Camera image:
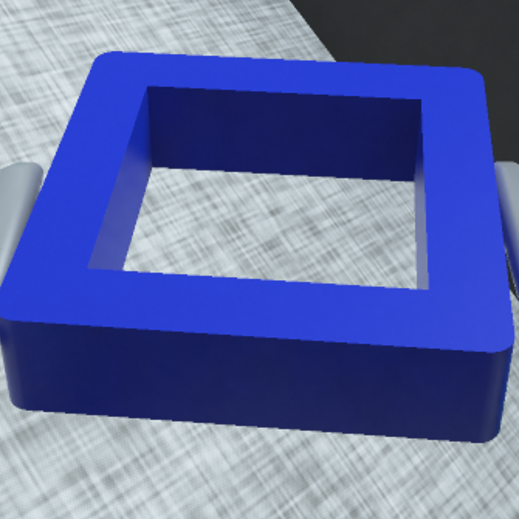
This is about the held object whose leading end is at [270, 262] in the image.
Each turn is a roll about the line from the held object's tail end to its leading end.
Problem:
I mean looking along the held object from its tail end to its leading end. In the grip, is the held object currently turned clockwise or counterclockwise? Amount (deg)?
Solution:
Clockwise, 5°
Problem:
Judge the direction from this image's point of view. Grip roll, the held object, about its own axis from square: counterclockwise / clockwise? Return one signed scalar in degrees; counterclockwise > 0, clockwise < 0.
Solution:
-5
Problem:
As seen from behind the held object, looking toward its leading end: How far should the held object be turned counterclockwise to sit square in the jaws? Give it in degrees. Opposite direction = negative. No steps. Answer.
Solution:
5
